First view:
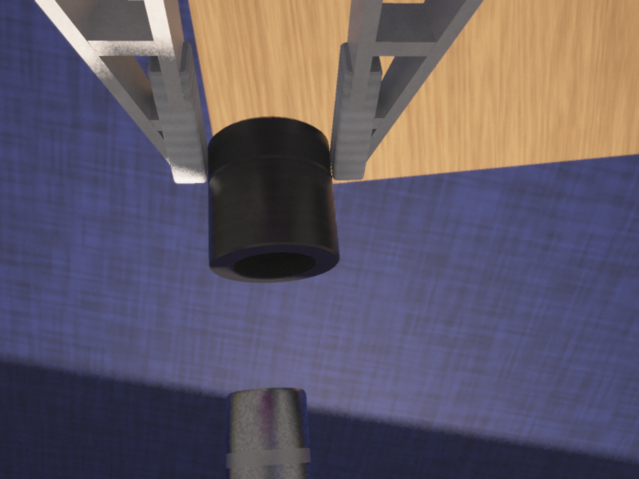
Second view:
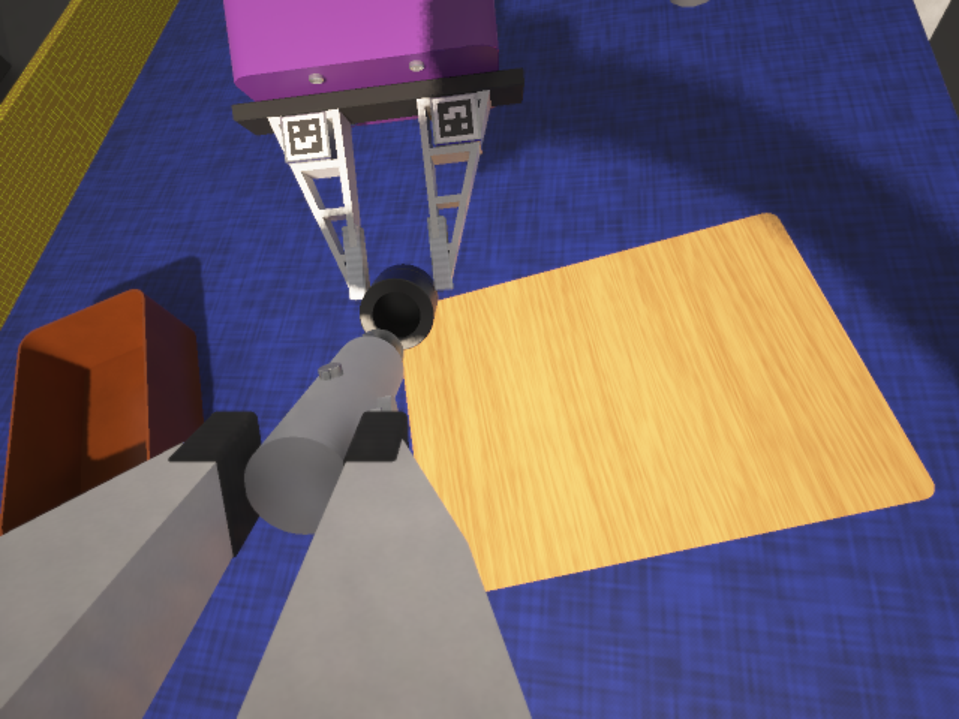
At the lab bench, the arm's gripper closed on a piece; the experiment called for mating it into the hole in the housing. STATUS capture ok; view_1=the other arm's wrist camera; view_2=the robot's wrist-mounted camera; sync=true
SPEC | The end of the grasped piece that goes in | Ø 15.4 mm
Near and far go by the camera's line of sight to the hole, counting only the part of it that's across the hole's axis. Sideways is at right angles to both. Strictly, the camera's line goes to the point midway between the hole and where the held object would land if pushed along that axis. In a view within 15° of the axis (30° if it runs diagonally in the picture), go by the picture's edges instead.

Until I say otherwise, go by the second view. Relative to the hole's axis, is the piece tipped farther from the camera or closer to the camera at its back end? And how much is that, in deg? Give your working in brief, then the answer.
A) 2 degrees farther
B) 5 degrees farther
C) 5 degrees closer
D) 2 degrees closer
Tip at x=379, y=352
50 mm back along its center line: x=341, y=417
If it were straight, that would be at x=346, y=426
The difference has a component of 6.2 px closer to the camera
At about 3.89 px/mm, that's 6.2 / 3.89 = 1.6 mm
Its back end leans asin(1.6 / 50) = 2° that way, so its tip points farther from the camera
Answer: D
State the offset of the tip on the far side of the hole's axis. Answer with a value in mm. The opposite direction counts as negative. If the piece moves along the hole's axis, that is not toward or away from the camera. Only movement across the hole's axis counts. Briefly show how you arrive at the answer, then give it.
The second view: tip at x=379, y=352, hole at x=396, y=315
The first view: tip at x=266, y=393, hole at x=275, y=265
Let g be the gap along the axis, d the offset away from the second view's camera, and s the offset to the right in the second view
s ≈ 0.0 mm
In the second view it looks 12.6 mm out along the axis: 0.3 g + 0.95 d = 12.6
In the first view it looks 24.6 mm out along the axis: 0.96 g + 0.25 d + 0.16 s = 24.6
Solving: g = 24.2 mm, d = 5.6 mm
Answer: 5.6
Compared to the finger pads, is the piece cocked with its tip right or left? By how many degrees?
right, 1 degree
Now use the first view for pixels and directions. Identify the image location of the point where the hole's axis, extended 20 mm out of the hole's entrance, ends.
x=280, y=366
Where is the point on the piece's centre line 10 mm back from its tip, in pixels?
x=268, y=447
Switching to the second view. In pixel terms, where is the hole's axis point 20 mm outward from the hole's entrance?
x=388, y=332
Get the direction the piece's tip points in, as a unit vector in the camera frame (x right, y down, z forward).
[0.02, -0.30, 0.95]
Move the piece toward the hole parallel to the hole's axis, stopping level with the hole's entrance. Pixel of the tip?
x=390, y=329
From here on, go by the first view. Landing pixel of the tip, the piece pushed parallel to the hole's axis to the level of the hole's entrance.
x=261, y=273
